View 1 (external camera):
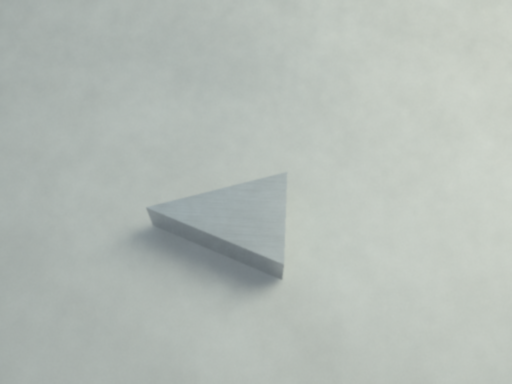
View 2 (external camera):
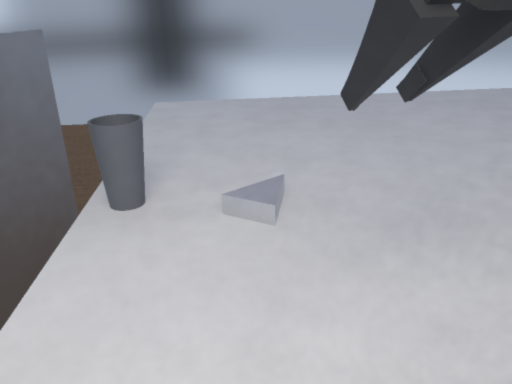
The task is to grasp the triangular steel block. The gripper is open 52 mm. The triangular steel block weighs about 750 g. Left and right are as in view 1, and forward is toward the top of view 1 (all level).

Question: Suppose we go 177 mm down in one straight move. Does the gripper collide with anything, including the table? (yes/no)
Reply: yes
